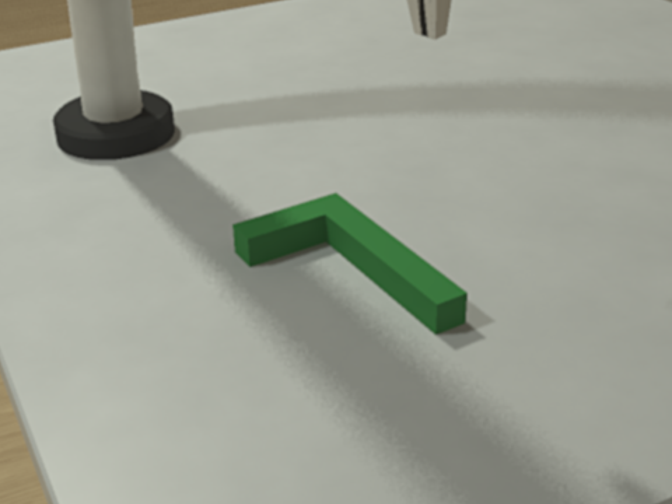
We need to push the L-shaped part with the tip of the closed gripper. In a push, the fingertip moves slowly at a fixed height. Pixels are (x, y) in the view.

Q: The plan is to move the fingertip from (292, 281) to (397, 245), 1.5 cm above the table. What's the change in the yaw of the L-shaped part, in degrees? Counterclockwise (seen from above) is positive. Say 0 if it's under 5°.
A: 18
